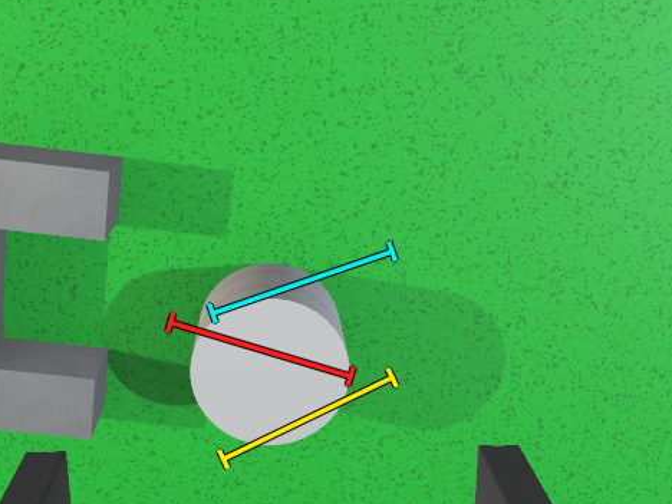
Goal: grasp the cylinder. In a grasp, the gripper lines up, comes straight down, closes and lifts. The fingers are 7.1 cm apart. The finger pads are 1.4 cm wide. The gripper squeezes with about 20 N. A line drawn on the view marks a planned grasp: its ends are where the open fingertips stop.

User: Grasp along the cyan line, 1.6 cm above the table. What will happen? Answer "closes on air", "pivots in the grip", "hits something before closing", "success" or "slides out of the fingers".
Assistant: hits something before closing
